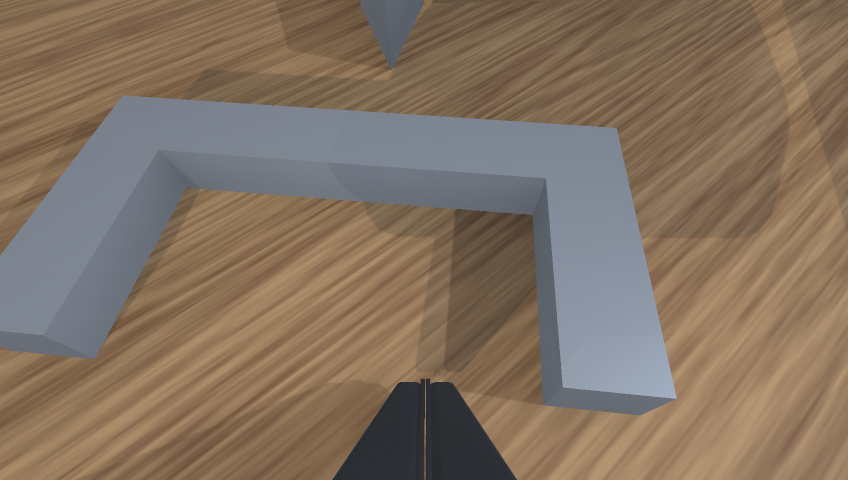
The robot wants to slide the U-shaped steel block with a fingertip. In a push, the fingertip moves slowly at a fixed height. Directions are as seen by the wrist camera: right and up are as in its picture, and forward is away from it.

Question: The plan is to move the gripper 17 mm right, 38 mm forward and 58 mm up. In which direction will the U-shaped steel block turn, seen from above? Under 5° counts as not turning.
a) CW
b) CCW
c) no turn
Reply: b
